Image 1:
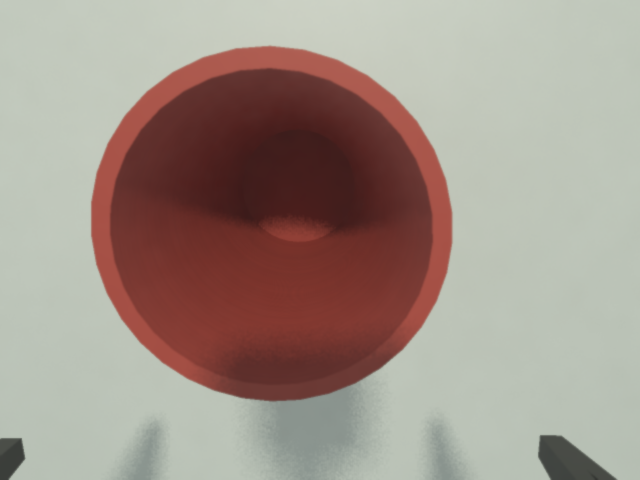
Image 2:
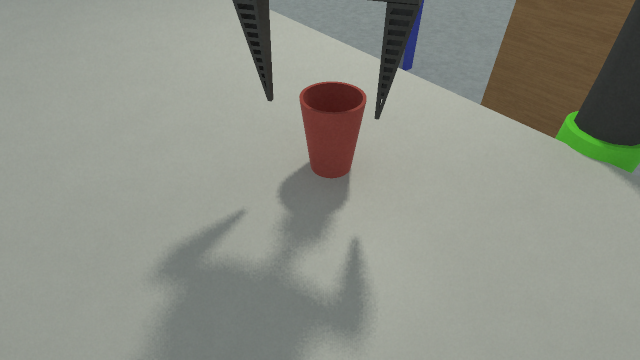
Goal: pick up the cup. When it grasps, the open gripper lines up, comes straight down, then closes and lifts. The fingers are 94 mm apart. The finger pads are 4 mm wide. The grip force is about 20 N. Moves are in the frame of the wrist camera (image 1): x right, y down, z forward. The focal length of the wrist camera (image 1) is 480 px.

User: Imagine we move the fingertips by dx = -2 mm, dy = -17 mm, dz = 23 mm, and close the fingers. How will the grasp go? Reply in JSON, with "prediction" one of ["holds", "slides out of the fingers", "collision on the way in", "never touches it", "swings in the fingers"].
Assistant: {"prediction": "slides out of the fingers"}

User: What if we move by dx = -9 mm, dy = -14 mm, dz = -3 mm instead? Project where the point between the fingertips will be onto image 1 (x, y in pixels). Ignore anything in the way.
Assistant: (227, 373)
